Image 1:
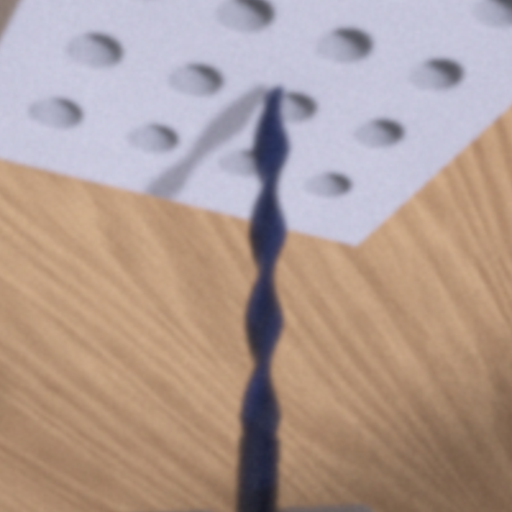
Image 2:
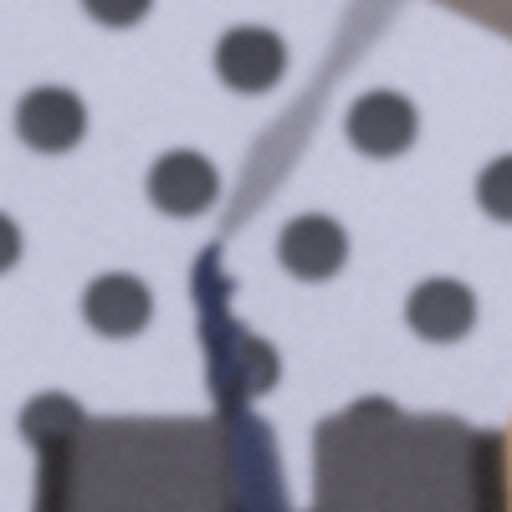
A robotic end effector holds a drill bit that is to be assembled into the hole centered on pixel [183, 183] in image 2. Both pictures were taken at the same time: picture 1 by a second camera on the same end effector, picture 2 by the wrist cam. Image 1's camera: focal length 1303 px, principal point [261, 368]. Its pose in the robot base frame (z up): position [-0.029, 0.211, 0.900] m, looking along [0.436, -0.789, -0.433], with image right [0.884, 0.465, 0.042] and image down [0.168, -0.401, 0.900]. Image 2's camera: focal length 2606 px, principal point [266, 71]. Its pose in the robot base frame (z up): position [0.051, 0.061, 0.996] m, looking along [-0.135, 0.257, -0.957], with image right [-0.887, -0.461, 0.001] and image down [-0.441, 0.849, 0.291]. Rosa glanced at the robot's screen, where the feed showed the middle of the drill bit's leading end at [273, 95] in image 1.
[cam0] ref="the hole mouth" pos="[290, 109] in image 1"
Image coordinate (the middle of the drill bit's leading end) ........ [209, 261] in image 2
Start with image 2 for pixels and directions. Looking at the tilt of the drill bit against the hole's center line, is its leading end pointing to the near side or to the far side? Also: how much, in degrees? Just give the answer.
far side, 4°

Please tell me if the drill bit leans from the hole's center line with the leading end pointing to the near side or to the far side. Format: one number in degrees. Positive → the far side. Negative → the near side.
+4

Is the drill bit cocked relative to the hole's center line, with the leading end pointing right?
no

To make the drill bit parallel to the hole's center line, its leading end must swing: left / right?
right

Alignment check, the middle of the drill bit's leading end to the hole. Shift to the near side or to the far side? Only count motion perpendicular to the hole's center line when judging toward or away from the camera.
near side

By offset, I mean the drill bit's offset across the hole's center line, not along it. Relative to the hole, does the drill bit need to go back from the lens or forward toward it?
Forward toward the lens, 5.0 mm.
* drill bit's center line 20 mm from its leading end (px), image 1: [266, 281]
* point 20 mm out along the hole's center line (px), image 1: [301, 281]
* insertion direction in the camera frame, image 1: [-0.04, -0.90, 0.43]
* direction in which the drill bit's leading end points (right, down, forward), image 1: [0.04, -0.93, 0.37]
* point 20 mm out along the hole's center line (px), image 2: [174, 286]
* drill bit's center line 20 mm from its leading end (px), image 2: [228, 354]
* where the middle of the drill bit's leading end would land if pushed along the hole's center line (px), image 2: [210, 251]
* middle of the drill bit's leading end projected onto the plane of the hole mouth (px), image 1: [272, 78]
